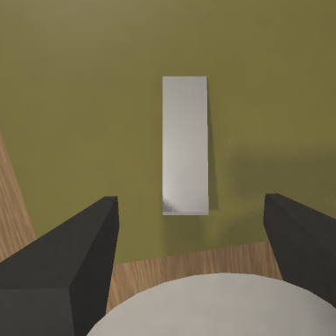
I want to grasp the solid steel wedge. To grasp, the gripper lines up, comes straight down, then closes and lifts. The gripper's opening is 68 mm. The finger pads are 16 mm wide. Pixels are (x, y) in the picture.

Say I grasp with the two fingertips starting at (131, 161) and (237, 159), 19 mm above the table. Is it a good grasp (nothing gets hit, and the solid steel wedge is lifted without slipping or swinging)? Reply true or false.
true
